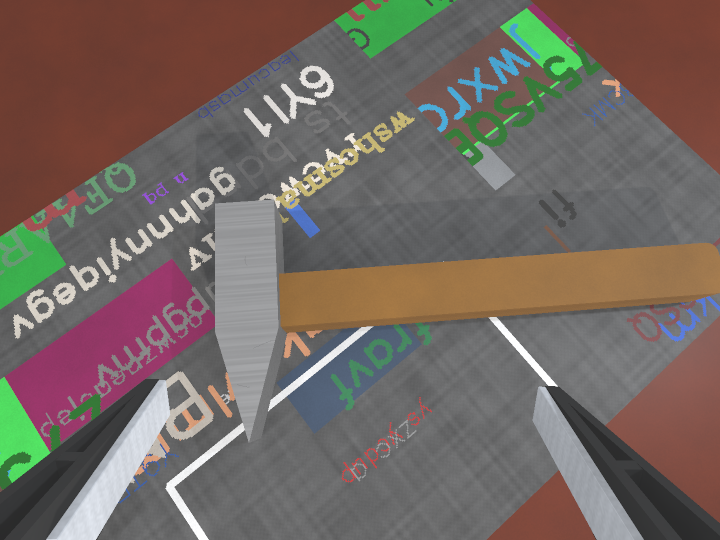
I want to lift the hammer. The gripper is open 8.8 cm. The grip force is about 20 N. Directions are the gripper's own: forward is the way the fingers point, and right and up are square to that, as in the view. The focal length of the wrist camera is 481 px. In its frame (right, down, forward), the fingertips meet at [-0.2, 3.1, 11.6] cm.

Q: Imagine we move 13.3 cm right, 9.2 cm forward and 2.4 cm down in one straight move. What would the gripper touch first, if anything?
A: Nothing

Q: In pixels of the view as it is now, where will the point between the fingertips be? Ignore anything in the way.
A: [656, 328]

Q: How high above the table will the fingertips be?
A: 6.1 cm

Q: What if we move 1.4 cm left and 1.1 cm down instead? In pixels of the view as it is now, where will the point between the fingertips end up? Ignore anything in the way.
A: [296, 438]

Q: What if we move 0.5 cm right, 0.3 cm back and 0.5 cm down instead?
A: [370, 426]
